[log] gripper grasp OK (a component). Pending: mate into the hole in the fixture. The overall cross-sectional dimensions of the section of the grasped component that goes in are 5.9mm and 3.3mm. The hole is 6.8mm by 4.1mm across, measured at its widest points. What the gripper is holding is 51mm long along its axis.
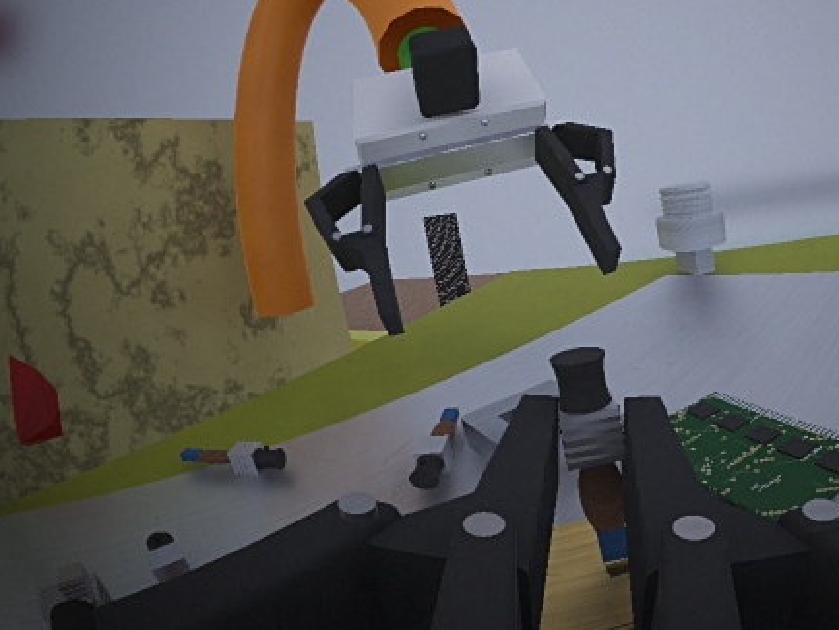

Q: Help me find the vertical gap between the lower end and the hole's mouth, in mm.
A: 3

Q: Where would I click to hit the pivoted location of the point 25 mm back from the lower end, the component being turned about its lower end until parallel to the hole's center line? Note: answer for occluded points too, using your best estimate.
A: (598, 471)

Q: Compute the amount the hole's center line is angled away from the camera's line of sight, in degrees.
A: 44

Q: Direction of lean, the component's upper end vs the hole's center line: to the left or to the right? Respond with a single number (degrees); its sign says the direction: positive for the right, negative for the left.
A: 0

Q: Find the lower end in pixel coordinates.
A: (615, 556)

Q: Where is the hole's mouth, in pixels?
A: (622, 566)

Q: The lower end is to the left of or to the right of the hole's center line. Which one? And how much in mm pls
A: 1 mm left

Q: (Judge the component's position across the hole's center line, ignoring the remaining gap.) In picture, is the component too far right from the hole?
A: No

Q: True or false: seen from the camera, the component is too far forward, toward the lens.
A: False

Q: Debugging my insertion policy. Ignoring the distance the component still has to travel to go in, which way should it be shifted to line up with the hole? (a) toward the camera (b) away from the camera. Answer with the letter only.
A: a

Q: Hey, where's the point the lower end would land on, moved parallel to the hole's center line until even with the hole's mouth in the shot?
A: (617, 564)
